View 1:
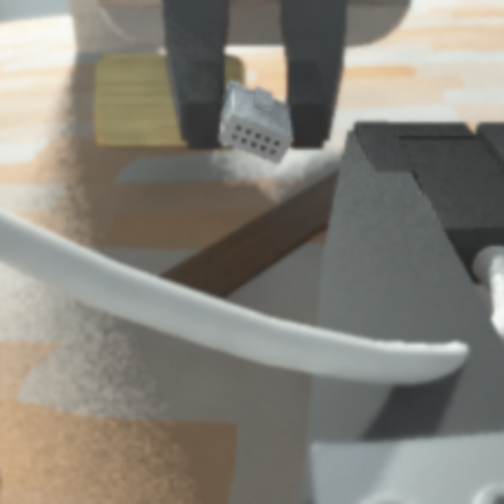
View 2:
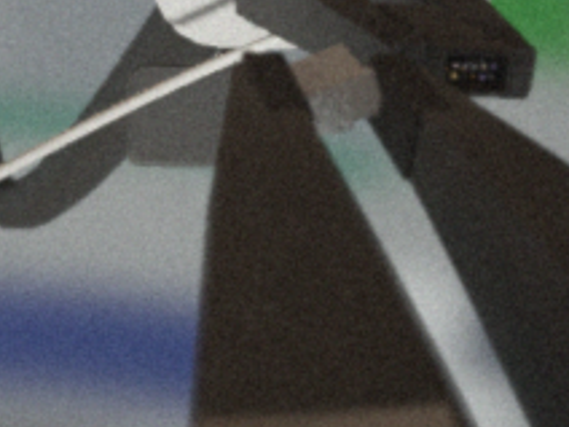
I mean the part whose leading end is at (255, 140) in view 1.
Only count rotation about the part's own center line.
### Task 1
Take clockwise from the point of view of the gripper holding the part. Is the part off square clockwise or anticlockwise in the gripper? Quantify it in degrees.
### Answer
23° anticlockwise

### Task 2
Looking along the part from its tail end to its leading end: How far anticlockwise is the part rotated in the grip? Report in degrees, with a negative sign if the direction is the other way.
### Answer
+23

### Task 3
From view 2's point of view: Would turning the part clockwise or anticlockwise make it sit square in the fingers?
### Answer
Clockwise

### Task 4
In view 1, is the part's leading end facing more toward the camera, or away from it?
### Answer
Toward
